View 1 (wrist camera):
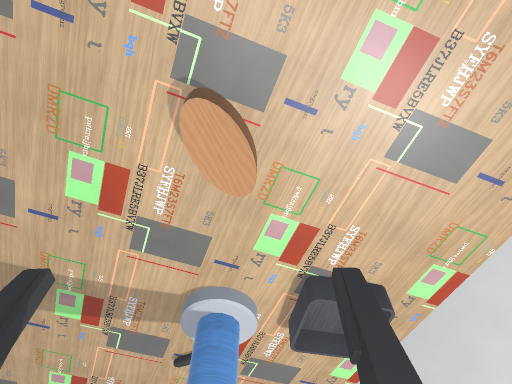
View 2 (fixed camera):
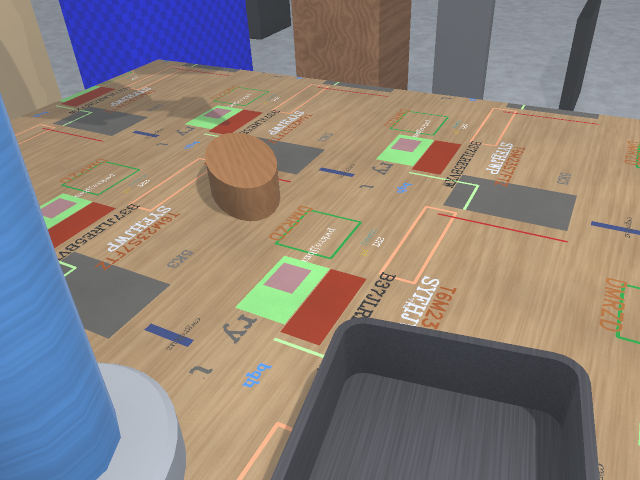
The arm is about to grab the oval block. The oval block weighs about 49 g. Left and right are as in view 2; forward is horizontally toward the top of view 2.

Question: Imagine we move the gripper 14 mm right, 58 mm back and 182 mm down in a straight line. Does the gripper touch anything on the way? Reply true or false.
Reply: true
